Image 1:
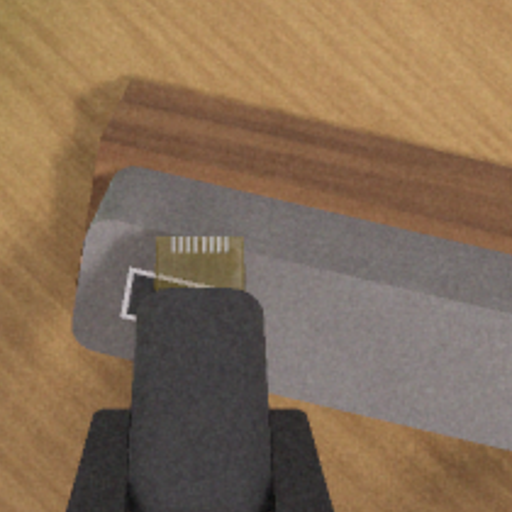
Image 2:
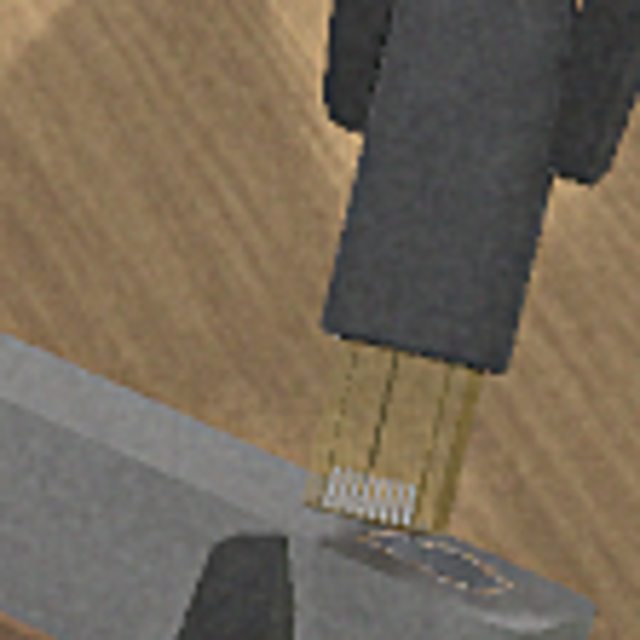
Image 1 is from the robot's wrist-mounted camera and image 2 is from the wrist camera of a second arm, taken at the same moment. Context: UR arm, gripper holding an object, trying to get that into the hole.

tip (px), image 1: (199, 254)
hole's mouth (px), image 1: (170, 303)
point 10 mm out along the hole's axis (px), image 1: (159, 338)
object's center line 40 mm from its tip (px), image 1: (199, 464)
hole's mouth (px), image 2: (437, 562)
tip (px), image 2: (373, 521)
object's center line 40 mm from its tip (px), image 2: (479, 73)
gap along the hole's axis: 3.8 mm
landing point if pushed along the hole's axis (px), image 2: (360, 562)
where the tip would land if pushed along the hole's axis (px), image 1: (203, 242)
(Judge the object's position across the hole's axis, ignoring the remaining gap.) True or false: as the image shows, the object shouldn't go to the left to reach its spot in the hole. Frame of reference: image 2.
True
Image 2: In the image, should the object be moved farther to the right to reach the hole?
Yes
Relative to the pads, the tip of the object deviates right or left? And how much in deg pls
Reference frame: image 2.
0.0 deg
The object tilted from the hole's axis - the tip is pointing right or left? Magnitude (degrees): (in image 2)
right, 5.9 deg
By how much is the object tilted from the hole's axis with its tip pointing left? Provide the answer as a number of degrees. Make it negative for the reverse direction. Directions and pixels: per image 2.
-5.9
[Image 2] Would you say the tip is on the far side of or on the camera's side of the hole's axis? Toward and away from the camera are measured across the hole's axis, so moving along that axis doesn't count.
camera's side
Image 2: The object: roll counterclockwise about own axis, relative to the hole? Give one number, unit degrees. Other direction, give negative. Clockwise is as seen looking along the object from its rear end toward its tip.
10.2
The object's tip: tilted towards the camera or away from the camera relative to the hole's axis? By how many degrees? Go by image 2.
towards, 11.0 deg
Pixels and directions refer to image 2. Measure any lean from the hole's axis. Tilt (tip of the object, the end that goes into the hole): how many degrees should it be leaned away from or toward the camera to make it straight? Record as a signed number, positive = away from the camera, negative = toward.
11.0°
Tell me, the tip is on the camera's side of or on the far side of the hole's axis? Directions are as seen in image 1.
camera's side
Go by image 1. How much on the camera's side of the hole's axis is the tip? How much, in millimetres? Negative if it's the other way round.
10.8
